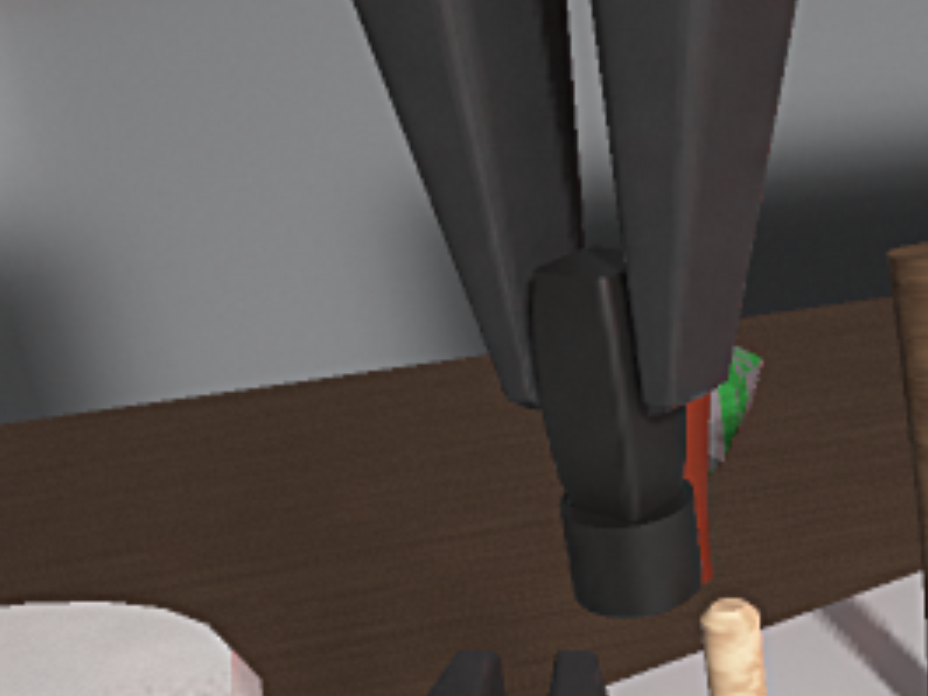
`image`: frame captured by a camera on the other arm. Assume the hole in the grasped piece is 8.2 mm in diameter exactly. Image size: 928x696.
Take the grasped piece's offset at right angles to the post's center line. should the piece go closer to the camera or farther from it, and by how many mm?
closer to the camera, 7.6 mm
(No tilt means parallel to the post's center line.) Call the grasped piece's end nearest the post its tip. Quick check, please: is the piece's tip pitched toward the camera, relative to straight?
No
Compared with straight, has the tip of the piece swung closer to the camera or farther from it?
farther
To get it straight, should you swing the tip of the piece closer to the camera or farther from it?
closer
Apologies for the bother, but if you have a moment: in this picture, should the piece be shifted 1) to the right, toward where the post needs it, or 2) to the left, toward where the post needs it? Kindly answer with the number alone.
1
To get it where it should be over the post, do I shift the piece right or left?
right
